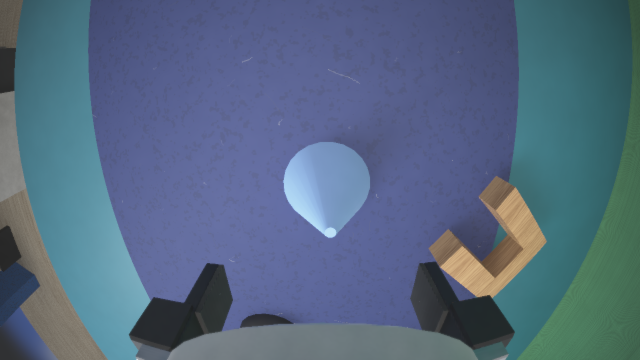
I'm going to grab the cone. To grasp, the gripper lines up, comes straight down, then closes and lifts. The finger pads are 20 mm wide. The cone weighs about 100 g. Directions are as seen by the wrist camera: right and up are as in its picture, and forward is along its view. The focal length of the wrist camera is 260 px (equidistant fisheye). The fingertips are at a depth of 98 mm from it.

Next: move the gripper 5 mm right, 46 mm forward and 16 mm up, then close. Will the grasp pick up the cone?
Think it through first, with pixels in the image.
Open fingertips: [262, 227] and [396, 225]
Their height above the table: 73 mm
Way in: clear.
The fingers overlap it by 3 mm from their tips.
Width at the pads: 8 mm
Once gripped, the pads press on it about 25° from head-on.
Weight: about 100 g
Center of mass: [327, 194], 0 mm horizontally from the middle of where it's gripped
The pads can hold that.
Answer: Yes

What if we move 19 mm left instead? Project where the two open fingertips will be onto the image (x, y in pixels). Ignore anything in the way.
[188, 278] and [368, 284]

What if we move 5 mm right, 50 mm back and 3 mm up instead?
[183, 346] and [493, 335]

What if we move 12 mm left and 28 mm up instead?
[198, 216] and [390, 217]

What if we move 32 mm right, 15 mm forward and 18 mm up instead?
[306, 236] and [464, 229]

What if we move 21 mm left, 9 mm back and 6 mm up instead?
[173, 270] and [369, 279]

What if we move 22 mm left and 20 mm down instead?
[189, 315] and [359, 325]

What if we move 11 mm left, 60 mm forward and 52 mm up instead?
[241, 165] and [365, 163]

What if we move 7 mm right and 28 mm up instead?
[240, 216] and [433, 214]
